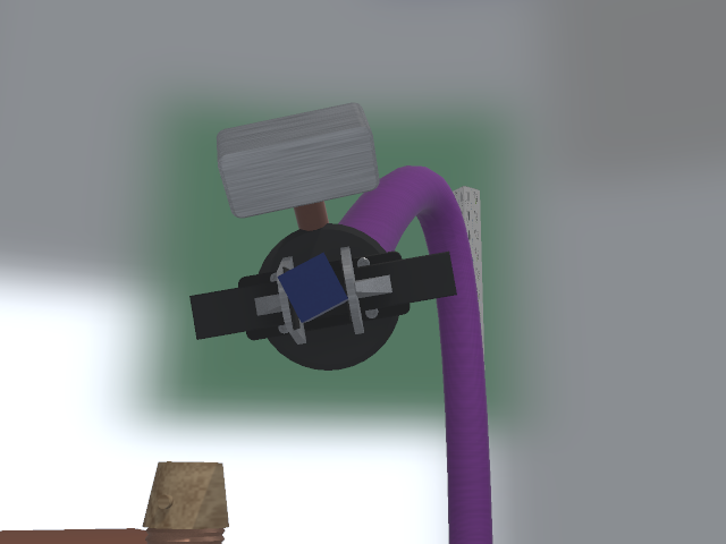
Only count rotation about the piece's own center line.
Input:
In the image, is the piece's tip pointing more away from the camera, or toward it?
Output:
Toward
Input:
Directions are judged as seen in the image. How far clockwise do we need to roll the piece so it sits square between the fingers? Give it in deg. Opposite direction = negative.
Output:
18
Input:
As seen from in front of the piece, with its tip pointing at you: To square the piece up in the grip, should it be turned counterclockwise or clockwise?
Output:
Clockwise
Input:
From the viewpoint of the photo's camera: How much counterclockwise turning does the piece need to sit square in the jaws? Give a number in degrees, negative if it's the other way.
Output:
-18
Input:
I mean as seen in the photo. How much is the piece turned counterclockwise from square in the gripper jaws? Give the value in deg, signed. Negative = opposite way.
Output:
18
